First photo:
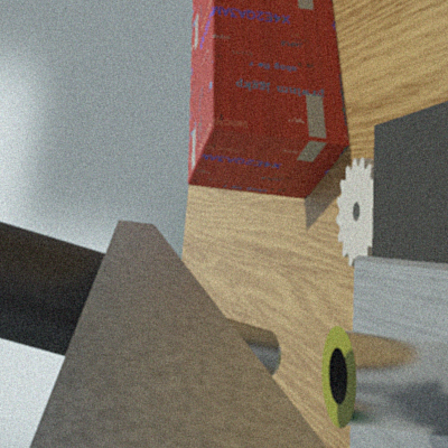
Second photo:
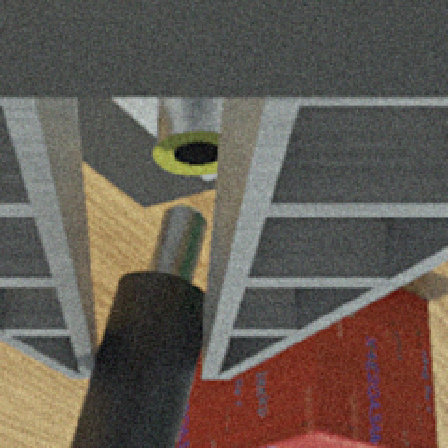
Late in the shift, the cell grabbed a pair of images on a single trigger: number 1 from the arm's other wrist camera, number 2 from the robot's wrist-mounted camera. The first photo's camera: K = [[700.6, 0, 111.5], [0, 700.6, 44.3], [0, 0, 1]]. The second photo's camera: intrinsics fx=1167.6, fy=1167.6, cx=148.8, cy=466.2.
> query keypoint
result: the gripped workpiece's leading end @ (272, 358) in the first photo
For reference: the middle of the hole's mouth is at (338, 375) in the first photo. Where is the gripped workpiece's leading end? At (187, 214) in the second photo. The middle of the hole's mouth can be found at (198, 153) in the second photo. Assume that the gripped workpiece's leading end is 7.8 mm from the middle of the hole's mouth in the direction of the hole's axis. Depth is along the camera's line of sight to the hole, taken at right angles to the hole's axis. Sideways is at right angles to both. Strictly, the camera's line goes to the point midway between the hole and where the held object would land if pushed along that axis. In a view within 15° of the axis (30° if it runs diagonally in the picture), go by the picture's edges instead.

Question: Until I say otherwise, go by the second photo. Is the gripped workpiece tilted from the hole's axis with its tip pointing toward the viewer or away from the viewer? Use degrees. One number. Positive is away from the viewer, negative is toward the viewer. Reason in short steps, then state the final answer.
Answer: If it were straight, the gripped workpiece would be seen about 64° from end-on
It's seen about 60° from end-on
Its tail end leans 64 - 60 = 4° toward the viewer, so its tip points away from the viewer
=> +4
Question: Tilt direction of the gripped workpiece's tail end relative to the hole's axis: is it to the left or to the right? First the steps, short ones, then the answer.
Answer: Tip at (187, 214)
20 mm back along its center line: (145, 366)
If it were straight, that would be at (188, 376)
The difference has a component of 43.1 px to the left
At about 8.9 px/mm, that's 43.1 / 8.9 = 4.8 mm
Its tail end leans asin(4.8 / 20) = 14° that way, so its tip points to the right
=> left
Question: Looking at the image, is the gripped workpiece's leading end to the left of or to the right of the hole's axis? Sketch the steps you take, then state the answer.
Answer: Tip at (187, 214), hole at (198, 153)
Gap along the axis ≈ 7.8 mm
Pushed straight in, it lands at (187, 153)
Its miss has a component of 11.0 px to the left
Scale that way ≈ 8.43 px/mm
Offset = 11.0 / 8.43 = 1.3 mm
=> left
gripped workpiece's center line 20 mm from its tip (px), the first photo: (108, 310)
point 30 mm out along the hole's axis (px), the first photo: (76, 345)
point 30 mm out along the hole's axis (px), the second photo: (200, 394)
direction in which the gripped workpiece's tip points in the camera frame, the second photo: [0.25, -0.92, 0.31]
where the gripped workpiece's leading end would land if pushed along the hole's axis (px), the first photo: (340, 365)
